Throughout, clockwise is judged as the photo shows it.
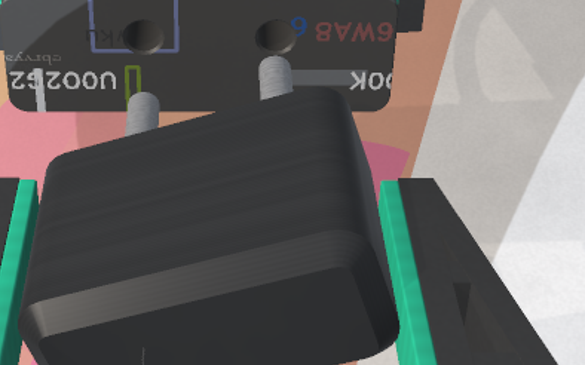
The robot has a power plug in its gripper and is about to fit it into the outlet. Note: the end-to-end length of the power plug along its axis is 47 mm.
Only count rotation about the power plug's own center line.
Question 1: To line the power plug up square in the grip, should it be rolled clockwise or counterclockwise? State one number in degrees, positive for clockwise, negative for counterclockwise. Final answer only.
18
